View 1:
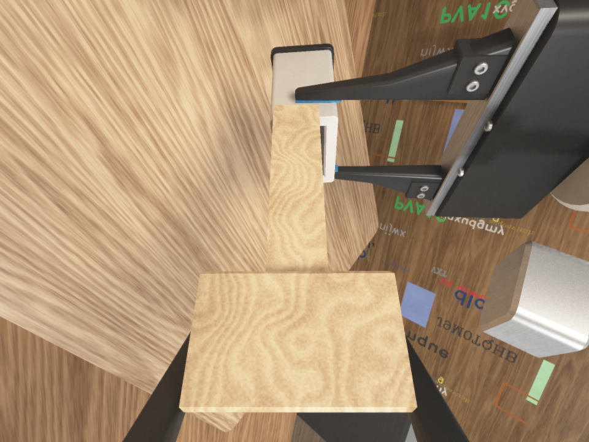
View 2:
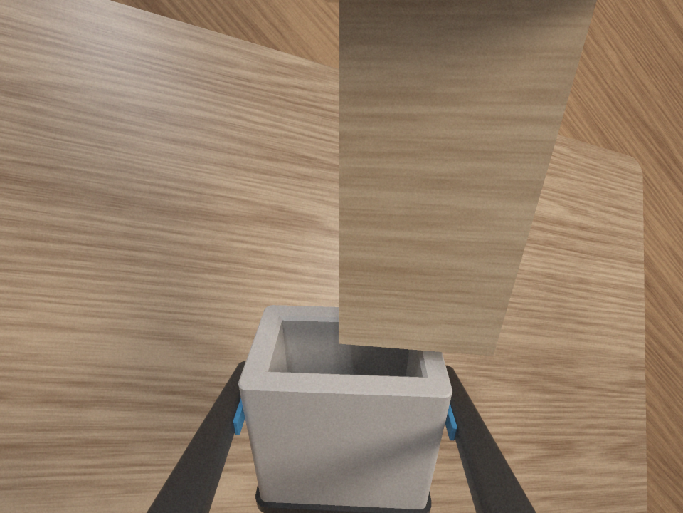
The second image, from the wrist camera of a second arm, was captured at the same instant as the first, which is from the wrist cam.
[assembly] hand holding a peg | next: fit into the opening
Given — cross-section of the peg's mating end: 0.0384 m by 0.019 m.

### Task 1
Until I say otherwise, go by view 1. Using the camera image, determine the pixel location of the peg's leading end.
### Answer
(296, 137)
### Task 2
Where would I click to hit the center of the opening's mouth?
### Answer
(305, 155)
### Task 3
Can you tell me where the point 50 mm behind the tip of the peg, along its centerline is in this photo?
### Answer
(296, 231)
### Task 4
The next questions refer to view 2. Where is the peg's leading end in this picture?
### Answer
(412, 324)
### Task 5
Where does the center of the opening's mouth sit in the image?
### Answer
(346, 343)
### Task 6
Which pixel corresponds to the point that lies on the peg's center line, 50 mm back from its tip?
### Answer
(436, 138)
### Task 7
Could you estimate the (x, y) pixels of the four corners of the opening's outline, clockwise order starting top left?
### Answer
(281, 317), (413, 321), (423, 374), (267, 368)
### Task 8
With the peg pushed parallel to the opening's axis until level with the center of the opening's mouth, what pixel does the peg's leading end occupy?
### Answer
(410, 335)
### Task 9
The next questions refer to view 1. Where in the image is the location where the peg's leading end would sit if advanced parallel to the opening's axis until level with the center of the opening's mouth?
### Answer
(296, 130)
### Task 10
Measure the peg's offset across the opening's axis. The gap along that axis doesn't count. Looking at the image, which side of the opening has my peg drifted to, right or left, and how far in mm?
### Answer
Left, 4.6 mm
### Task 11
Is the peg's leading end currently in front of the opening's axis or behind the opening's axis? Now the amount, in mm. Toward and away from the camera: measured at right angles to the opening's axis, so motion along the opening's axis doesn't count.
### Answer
in front, 17.8 mm
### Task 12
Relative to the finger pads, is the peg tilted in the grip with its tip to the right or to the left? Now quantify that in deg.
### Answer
left, 1°
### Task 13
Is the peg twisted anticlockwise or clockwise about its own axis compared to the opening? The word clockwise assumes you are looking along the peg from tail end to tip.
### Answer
clockwise
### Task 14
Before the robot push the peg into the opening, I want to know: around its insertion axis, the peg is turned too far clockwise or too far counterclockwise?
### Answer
Too far clockwise
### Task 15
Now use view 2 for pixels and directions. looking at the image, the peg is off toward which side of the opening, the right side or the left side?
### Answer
the right side
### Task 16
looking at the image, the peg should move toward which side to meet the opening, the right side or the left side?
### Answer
the left side
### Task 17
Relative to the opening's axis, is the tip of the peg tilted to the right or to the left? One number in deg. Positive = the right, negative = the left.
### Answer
0
